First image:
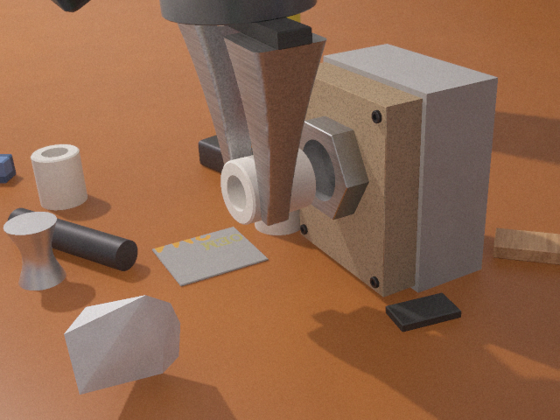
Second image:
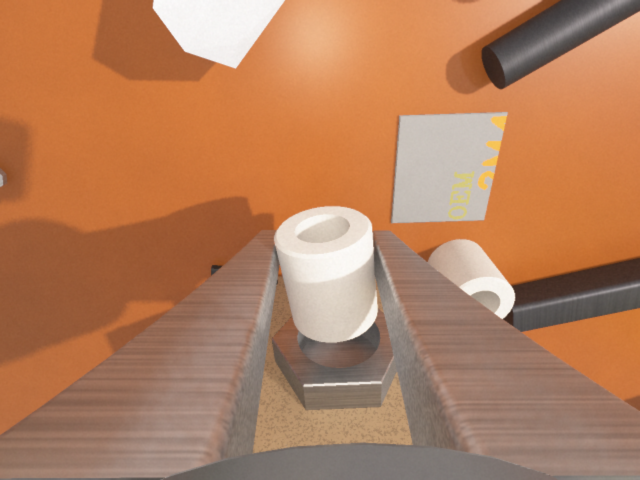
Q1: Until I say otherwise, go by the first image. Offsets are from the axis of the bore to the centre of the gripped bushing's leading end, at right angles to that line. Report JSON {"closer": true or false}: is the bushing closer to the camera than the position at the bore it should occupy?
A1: {"closer": true}
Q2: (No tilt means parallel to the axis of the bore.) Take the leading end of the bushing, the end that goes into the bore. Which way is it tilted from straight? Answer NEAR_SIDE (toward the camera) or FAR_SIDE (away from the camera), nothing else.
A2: FAR_SIDE
